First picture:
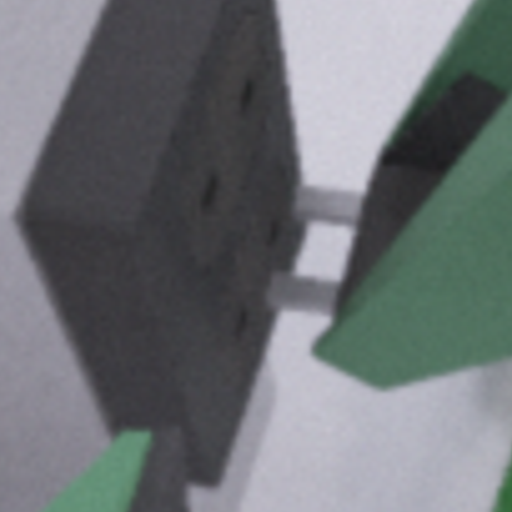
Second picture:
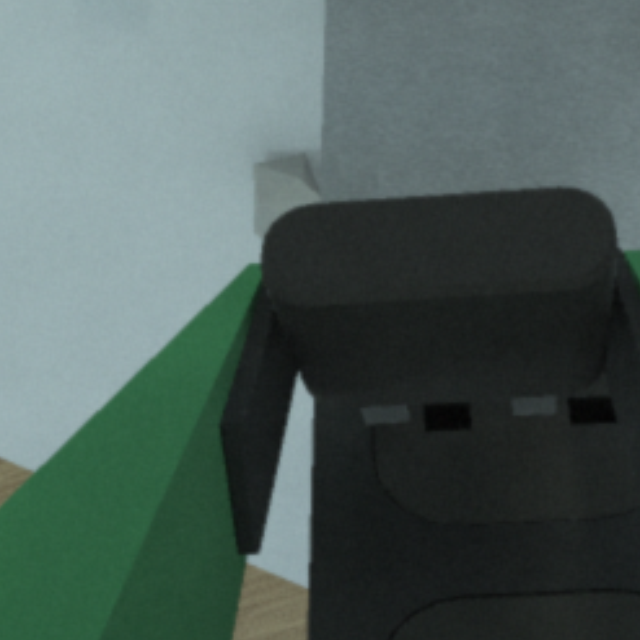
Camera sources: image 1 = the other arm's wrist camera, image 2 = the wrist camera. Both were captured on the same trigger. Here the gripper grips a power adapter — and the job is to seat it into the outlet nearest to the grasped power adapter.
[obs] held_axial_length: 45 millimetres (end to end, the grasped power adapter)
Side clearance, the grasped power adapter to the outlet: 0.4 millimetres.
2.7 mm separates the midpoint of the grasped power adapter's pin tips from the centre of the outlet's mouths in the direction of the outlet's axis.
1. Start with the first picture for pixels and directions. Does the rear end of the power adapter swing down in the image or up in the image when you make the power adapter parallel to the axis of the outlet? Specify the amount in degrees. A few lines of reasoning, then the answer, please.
Tip at (282, 245)
20 mm back along its center line: (375, 257)
If it were straight, that would be at (374, 265)
The difference has a component of 7.9 px up in the image
At about 4.88 px/mm, that's 7.9 / 4.88 = 1.6 mm
Its rear end leans asin(1.6 / 20) = 5° that way, so its tip points down in the image
Answer: Down, 5°
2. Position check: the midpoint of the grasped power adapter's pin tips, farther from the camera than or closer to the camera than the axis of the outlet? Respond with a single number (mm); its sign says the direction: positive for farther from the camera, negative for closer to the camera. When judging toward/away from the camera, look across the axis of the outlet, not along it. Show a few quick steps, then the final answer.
The first picture: tip at (282, 245), outlet at (257, 279)
The second picture: tip at (459, 408), outlet at (519, 413)
Let g be the gap along the axis, d the offset away from the first picture's camera, and s the offset downward in the first picture
s ≈ -8.0 mm
In the first picture it looks 3.6 mm out along the axis: 0.97 g + 0.25 d = 3.6
In the second picture it looks -9.0 mm across the axis (right is positive): -0.61 d + 0.79 s = -9.0
Solving: g = 2.6 mm, d = 4.4 mm
Answer: 4.4
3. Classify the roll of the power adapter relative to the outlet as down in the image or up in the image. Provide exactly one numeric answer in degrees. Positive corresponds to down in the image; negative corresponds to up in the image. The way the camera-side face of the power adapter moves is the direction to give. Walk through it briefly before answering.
Across its tip, its midline runs from (265, 302) to (298, 190)
Matched to the outlet, that would run from (265, 302) to (298, 189)
So it's rolled about 1° up in the image
Answer: -1
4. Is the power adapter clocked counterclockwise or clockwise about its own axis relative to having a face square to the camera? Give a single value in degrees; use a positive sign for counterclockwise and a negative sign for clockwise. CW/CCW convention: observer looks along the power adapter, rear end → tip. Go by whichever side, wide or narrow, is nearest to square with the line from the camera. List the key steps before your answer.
Across its tip, its midline runs from (265, 302) to (298, 190)
Square to the camera, that would run from (274, 312) to (290, 176)
So it's rolled about 33° clockwise
Answer: -33
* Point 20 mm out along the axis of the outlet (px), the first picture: (350, 300)
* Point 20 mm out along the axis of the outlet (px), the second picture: (524, 340)
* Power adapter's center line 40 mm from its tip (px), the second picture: (439, 261)
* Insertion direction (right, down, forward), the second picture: [0.02, 0.57, 0.82]
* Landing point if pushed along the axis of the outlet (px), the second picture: (460, 417)
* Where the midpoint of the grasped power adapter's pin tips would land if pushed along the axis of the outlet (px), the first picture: (270, 242)
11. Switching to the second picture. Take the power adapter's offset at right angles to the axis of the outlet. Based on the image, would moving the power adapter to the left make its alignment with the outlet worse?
Yes
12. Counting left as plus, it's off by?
9.0 mm
